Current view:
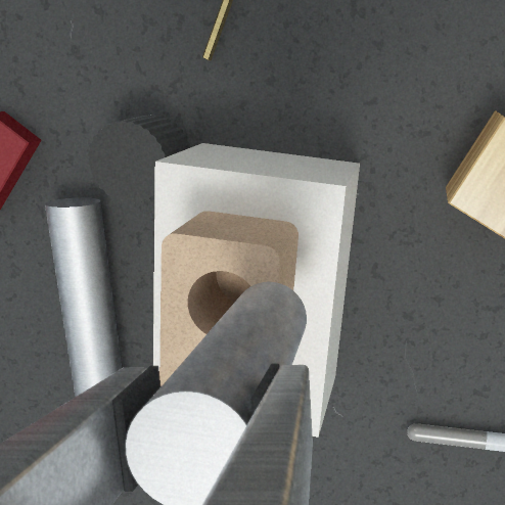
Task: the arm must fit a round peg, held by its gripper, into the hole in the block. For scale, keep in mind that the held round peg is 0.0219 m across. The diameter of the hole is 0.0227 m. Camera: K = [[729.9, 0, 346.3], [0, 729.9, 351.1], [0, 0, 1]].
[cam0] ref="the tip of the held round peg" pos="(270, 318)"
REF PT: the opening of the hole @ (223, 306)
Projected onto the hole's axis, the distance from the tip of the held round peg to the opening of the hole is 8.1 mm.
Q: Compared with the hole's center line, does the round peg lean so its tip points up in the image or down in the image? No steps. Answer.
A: Down
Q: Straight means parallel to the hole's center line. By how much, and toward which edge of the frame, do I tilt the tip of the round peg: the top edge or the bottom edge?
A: 6° toward the top edge
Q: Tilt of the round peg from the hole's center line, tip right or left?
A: Left
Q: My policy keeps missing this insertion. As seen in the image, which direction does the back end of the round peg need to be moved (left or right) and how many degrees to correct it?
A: Left, 4 degrees
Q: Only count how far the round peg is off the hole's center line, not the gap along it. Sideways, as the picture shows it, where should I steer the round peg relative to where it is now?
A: Further left
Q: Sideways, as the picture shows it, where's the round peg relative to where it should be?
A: Too far right
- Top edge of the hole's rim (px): (220, 271)
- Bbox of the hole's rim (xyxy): [187, 271, 259, 340]
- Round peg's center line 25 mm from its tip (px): (257, 339)
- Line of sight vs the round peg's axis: 16°
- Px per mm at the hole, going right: 3.2
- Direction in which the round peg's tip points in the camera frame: [0.04, -0.27, 0.96]
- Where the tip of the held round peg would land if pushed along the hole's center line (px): (275, 309)
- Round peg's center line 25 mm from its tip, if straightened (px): (251, 349)
